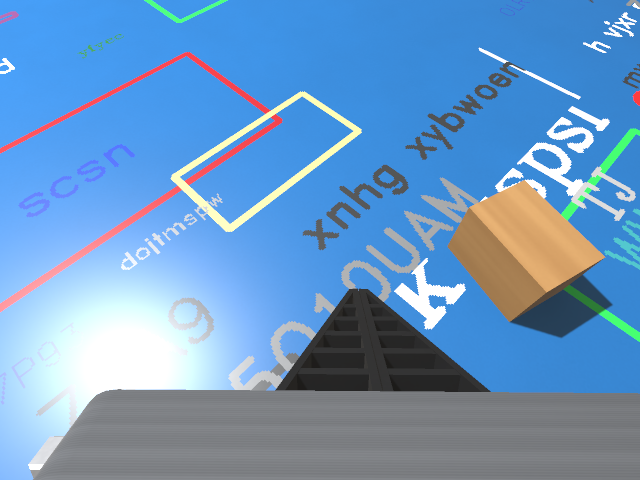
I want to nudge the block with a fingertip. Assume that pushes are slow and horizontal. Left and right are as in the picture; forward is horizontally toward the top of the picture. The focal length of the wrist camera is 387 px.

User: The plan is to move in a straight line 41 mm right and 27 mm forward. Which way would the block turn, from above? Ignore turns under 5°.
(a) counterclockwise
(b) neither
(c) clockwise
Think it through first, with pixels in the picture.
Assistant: The push goes from (357, 308) to (484, 226).
In the picture, it goes mostly right.
The center of mass is at (516, 251). Projected to the push's height, it's at (519, 247).
The push's line passes above the center of mass.
Pushing right, above the center of mass, turns it clockwise.
Answer: c
